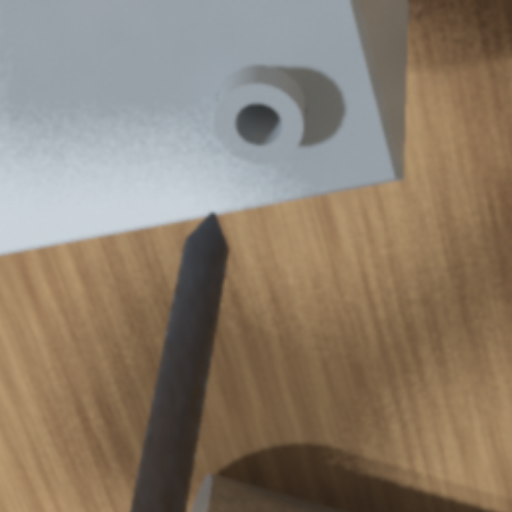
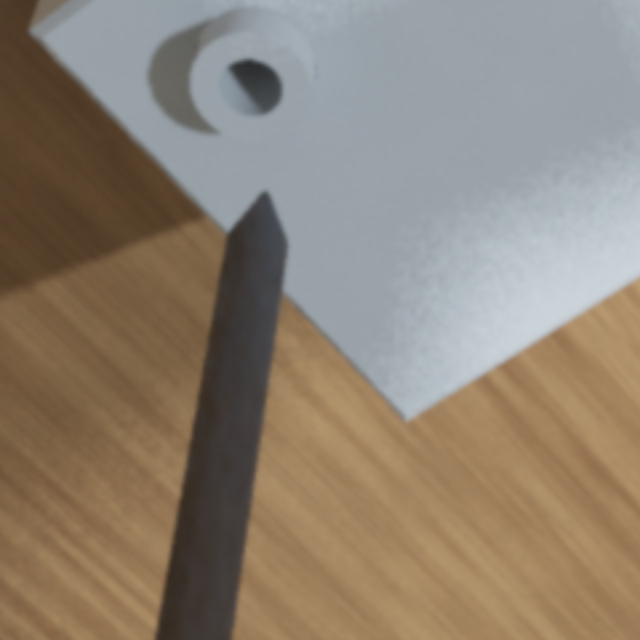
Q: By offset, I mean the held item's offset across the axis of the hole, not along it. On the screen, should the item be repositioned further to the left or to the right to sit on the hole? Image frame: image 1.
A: It should be repositioned further to the right.
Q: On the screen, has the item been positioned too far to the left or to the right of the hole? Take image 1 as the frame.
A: It has been positioned too far to the left.
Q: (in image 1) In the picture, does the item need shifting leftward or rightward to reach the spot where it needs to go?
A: It needs shifting rightward.
